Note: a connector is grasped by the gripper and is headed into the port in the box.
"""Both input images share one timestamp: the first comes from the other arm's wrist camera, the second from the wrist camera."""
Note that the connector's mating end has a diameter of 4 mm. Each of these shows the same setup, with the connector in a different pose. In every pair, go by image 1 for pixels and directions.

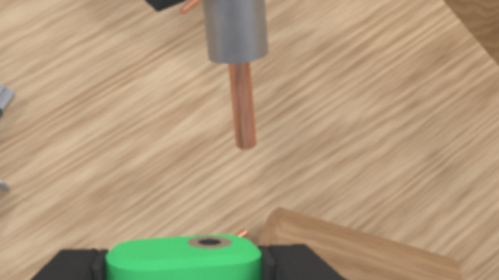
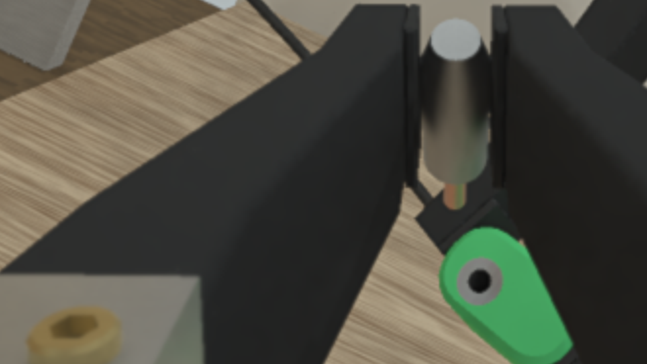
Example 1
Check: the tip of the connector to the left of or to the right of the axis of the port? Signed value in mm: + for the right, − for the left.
7
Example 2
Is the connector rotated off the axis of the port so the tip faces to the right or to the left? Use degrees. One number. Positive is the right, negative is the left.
5
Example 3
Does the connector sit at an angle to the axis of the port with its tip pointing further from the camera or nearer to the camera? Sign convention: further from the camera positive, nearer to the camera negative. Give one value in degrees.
14
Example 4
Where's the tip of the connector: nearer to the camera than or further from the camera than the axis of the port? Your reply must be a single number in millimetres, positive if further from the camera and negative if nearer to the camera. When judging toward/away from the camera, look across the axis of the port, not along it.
-5
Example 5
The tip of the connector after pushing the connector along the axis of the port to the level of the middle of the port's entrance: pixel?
(245, 249)
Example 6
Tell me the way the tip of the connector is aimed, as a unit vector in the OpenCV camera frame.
[0.12, 0.90, 0.42]

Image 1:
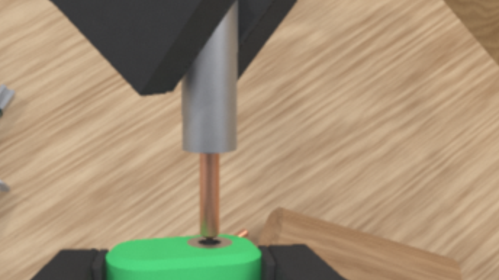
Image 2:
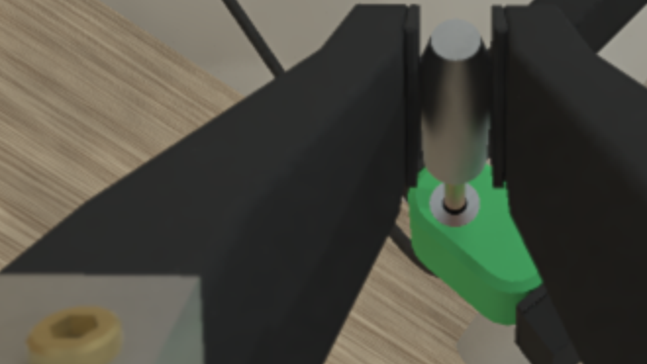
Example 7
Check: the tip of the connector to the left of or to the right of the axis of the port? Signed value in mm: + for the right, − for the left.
0
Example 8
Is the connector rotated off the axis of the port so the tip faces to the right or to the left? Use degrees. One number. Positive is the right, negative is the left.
0
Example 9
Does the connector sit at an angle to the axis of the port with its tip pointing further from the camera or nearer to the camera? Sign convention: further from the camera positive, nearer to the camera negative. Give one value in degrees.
0
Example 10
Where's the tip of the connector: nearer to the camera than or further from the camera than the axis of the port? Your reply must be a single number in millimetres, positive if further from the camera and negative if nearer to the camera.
0
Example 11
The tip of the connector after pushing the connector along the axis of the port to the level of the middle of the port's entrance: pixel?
(209, 242)
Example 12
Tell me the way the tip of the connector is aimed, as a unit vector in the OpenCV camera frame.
[0.01, 0.98, 0.20]

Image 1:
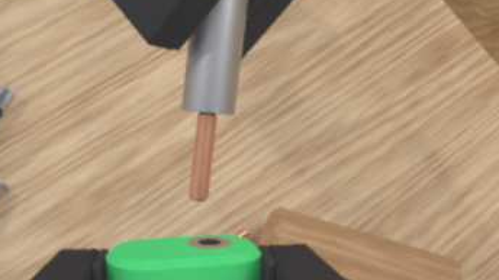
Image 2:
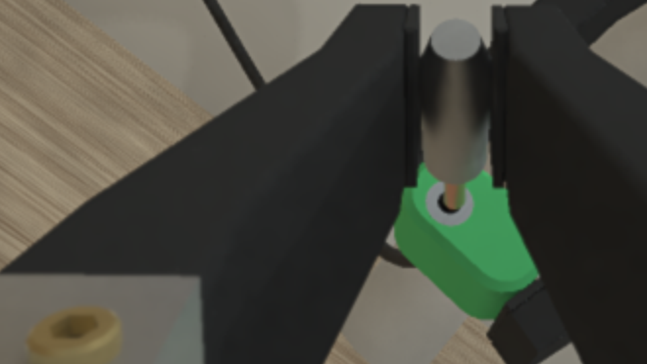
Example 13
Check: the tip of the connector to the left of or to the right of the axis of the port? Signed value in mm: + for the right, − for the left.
-2
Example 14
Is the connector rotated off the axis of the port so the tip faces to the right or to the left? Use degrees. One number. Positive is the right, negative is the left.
-7
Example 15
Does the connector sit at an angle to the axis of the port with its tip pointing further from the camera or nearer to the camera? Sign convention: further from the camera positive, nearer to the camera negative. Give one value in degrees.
-7
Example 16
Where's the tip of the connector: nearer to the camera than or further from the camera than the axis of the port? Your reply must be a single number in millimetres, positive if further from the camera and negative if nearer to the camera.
2
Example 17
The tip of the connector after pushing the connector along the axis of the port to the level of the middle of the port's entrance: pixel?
(198, 239)
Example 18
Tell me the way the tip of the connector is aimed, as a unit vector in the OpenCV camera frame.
[-0.11, 0.99, 0.09]
